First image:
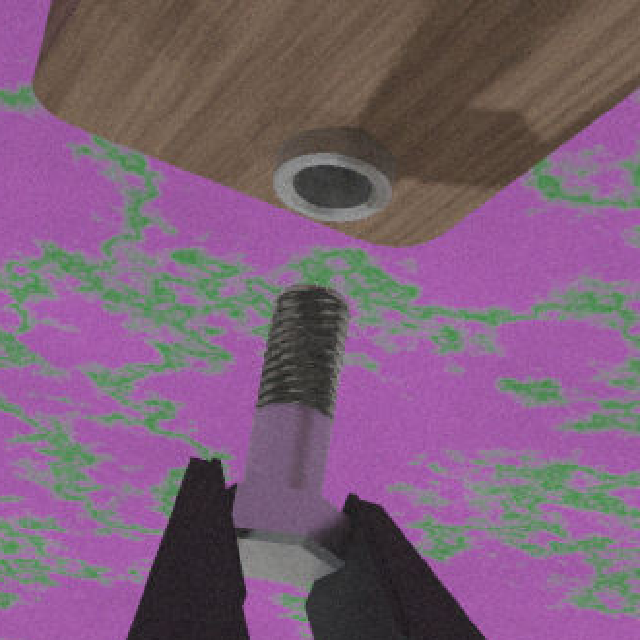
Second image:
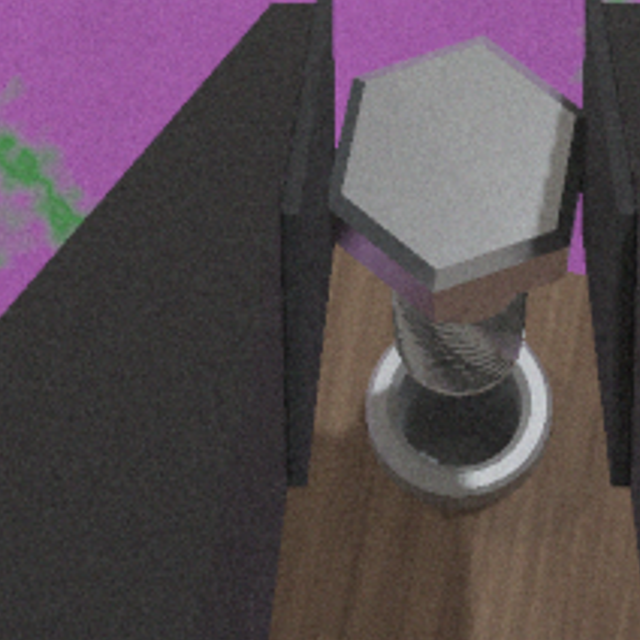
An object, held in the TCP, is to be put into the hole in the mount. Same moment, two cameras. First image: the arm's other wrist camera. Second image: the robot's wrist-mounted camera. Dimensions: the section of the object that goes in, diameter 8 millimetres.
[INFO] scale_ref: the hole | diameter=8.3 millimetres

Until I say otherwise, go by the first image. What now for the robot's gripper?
It's lined up and straight, so push it straight in.
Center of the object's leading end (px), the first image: (312, 302)
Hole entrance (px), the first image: (331, 191)
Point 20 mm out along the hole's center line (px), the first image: (302, 364)
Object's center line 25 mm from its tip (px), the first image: (274, 531)
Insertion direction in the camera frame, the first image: [0.19, -0.93, 0.31]
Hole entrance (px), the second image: (459, 402)
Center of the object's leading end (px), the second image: (459, 336)
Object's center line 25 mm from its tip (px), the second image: (459, 177)
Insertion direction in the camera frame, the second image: [0.00, 0.46, 0.89]
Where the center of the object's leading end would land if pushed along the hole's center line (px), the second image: (459, 400)
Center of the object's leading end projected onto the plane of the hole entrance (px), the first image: (330, 192)
